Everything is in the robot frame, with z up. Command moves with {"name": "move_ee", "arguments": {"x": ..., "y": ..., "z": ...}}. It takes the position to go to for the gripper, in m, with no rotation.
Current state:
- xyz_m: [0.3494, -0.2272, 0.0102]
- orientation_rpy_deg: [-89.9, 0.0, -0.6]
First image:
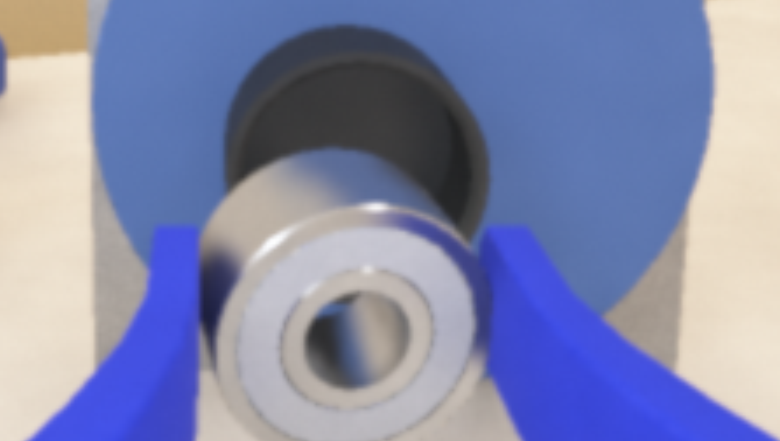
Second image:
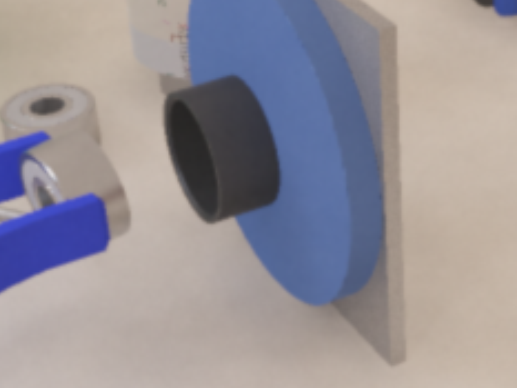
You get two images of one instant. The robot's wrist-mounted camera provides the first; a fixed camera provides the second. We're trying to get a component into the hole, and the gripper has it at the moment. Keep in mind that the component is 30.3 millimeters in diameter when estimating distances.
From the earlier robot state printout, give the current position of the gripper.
[0.3494, -0.2272, 0.0102]

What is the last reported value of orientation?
[-89.9, 0.0, -0.6]
